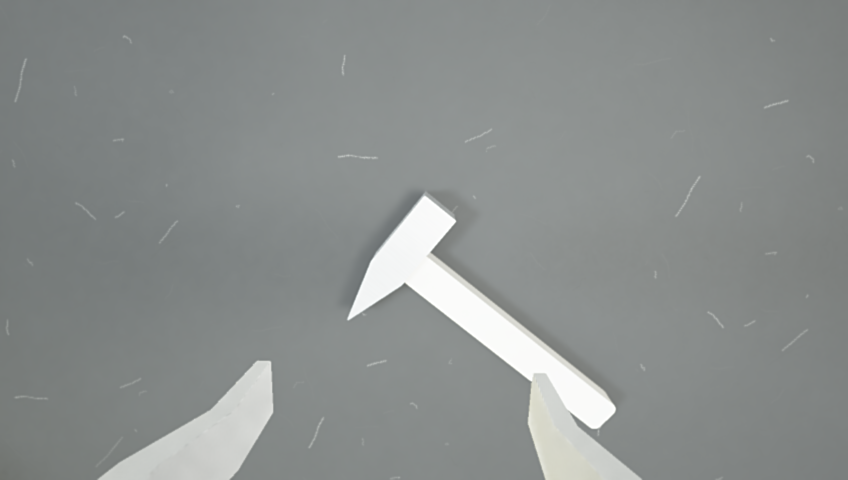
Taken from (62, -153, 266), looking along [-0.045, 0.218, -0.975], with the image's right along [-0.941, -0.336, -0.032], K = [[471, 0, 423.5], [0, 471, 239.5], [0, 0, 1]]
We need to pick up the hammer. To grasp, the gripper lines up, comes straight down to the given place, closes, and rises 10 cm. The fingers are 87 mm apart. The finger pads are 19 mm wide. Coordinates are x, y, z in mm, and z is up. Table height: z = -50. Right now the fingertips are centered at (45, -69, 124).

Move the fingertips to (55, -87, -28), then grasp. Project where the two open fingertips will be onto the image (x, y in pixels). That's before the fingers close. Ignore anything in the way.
(346, 234) and (481, 239)

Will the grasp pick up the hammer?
Yes.
